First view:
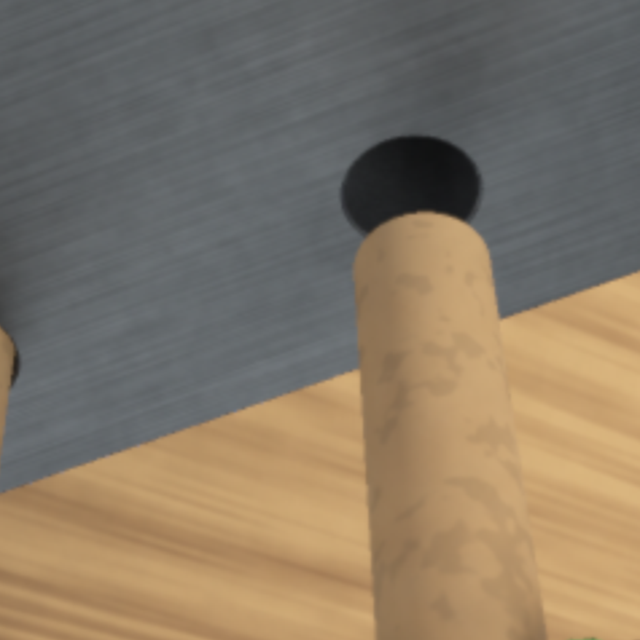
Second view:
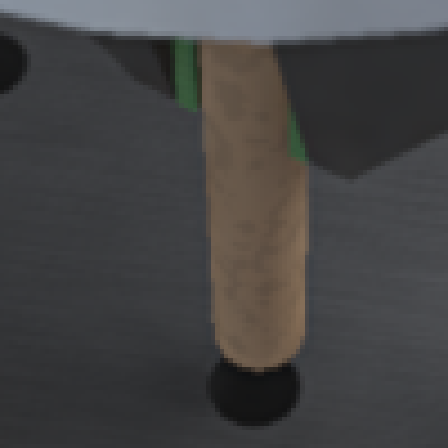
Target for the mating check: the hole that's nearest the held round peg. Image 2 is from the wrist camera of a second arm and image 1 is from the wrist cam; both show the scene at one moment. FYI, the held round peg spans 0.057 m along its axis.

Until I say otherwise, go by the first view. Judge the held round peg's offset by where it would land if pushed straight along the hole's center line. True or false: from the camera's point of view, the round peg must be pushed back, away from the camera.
True

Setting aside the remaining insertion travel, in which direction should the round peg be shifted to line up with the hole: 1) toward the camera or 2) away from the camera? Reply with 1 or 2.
2
